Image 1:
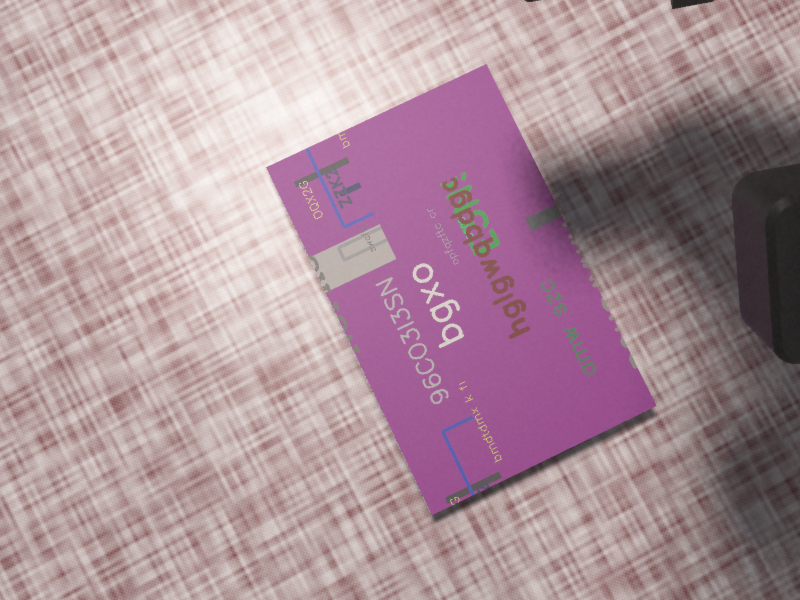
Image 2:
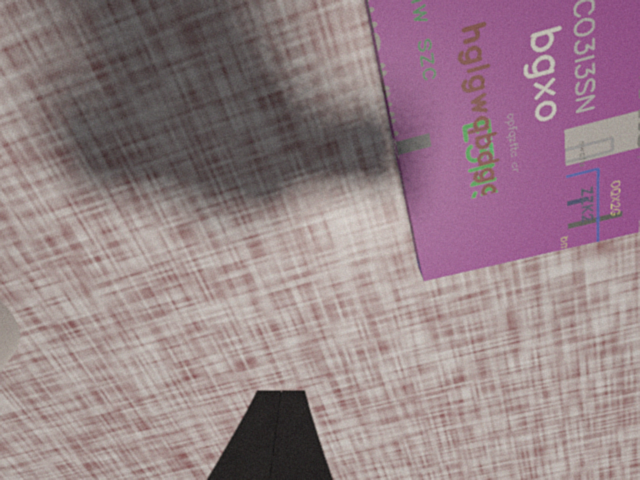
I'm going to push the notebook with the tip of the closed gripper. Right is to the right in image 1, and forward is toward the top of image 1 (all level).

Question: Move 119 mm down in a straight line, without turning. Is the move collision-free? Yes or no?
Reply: No
